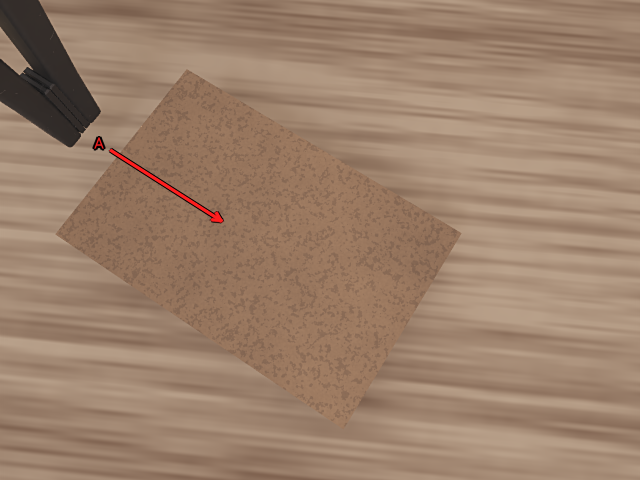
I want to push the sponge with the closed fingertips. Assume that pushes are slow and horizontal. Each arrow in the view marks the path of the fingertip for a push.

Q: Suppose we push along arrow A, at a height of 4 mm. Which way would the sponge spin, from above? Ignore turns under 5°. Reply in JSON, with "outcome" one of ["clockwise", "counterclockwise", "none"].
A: {"outcome": "none"}

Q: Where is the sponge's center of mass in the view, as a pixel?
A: (263, 245)
